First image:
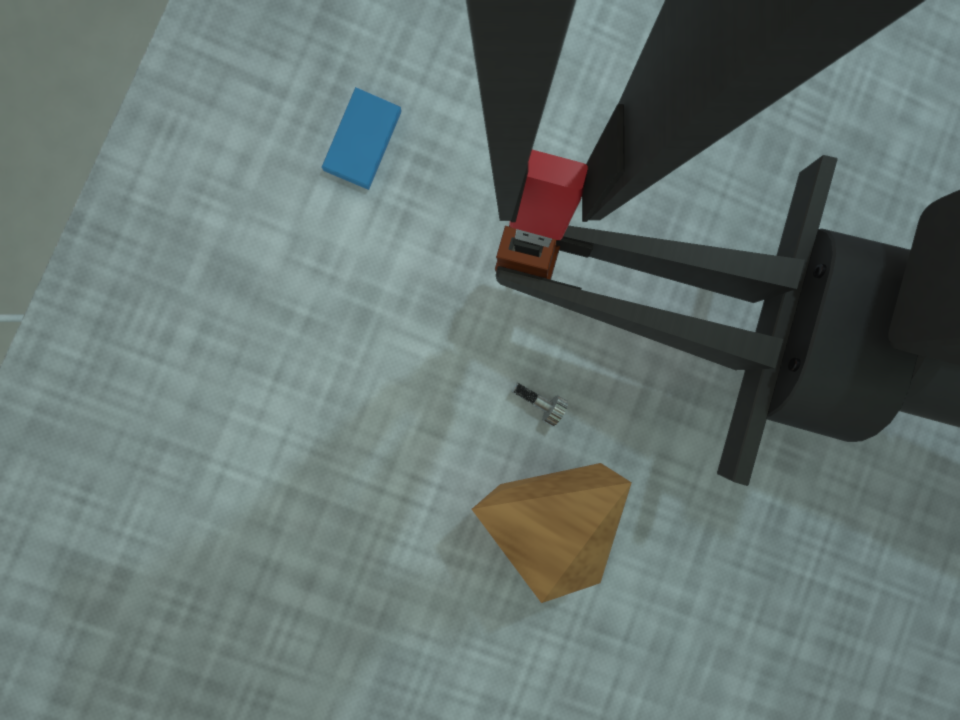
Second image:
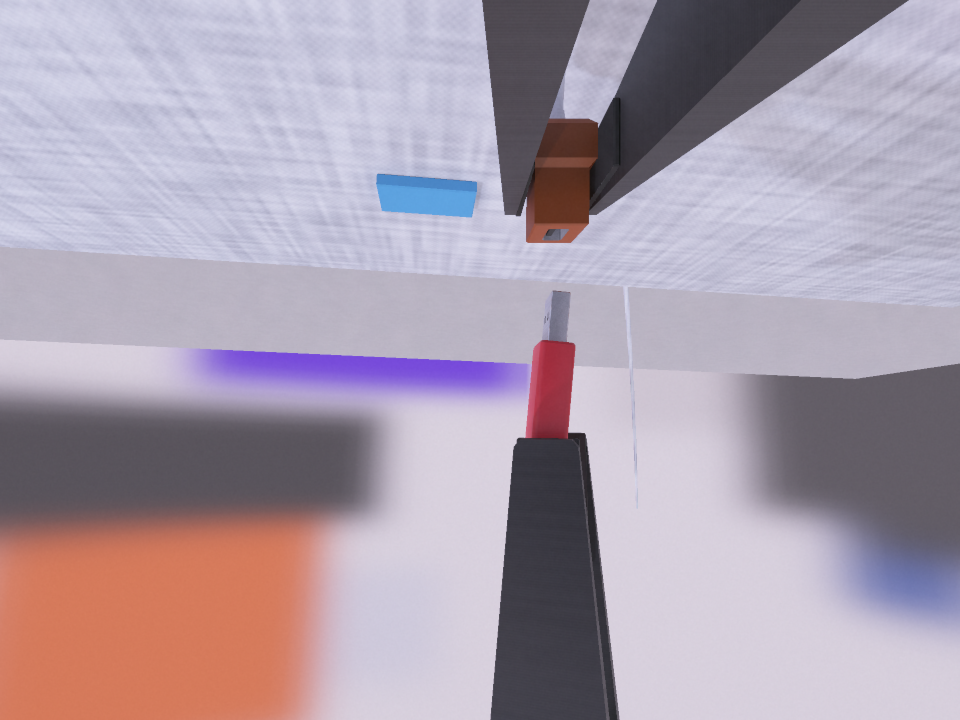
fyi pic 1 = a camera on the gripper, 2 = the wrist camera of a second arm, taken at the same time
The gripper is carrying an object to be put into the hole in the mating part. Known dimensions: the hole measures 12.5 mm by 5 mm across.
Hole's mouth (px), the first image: [526, 247]
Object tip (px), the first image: [533, 237]
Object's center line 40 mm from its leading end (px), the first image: [552, 178]
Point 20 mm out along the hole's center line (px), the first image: [524, 229]
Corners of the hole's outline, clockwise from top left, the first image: [511, 236], [544, 244], [540, 257], [508, 249]
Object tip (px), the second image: [557, 296]
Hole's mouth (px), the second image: [554, 234]
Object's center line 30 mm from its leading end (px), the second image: [546, 419]
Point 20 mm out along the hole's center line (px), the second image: [554, 315]
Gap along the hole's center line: 16 mm
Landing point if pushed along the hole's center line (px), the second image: [558, 232]
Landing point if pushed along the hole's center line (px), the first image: [533, 249]
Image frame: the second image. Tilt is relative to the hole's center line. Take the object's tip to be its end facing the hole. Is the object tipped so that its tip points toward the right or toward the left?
Its tip points toward the right.
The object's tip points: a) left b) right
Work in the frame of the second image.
b
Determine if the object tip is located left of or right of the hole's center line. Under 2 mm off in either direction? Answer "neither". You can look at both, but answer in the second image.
neither
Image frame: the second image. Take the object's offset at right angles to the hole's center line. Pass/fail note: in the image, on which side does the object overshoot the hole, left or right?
Right
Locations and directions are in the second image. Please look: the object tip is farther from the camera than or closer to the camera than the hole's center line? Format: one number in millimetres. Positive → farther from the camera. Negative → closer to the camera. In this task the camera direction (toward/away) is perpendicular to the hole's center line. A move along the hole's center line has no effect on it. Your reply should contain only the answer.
-3
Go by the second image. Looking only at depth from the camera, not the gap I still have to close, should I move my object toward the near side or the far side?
Toward the far side.
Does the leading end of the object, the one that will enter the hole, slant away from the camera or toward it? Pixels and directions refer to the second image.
away
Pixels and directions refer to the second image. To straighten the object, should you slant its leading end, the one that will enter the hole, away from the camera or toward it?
toward
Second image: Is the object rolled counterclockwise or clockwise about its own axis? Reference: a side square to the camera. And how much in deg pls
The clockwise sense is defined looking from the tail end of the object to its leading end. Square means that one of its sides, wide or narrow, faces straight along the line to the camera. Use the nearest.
Clockwise, 8°
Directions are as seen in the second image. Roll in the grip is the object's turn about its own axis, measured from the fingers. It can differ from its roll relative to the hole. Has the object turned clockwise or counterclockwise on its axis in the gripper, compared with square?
Clockwise
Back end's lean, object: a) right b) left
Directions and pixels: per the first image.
a
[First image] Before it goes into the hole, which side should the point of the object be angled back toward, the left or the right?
It should be angled back toward the right.
